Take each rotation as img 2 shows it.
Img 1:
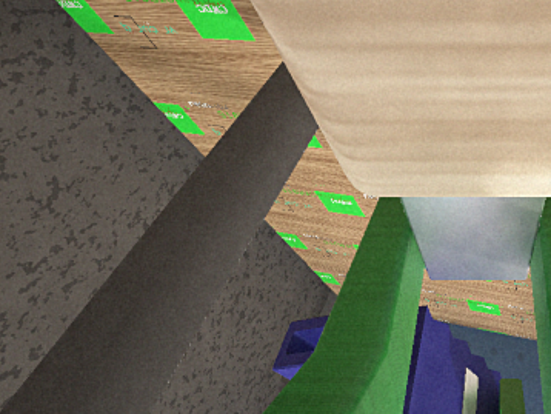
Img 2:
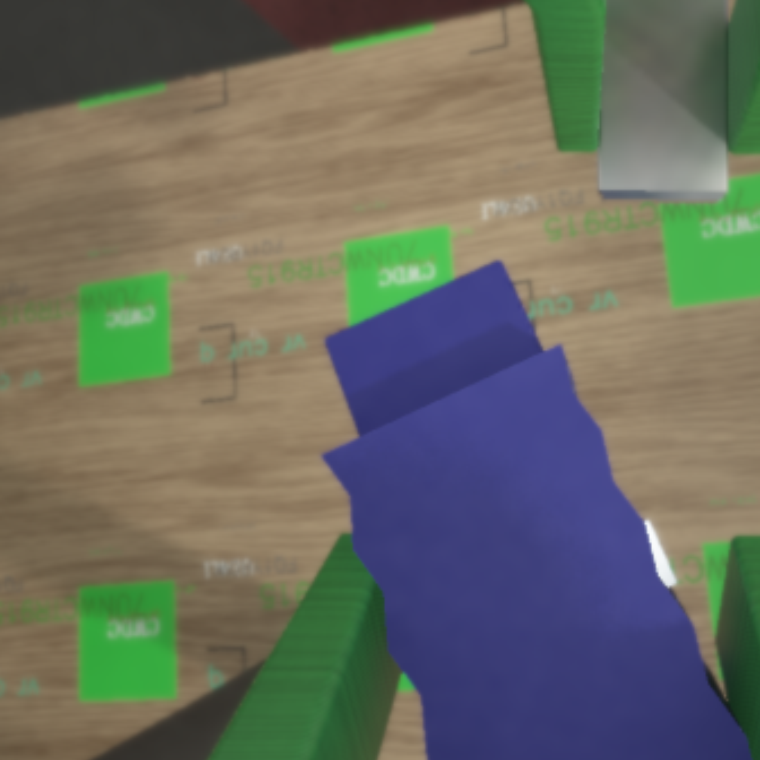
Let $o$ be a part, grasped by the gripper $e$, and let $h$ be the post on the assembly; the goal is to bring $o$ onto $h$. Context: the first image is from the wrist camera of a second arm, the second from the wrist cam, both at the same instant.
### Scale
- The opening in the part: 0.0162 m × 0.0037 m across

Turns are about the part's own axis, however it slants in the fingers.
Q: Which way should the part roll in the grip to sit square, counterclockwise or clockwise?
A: Clockwise

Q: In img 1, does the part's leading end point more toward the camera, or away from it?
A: Toward
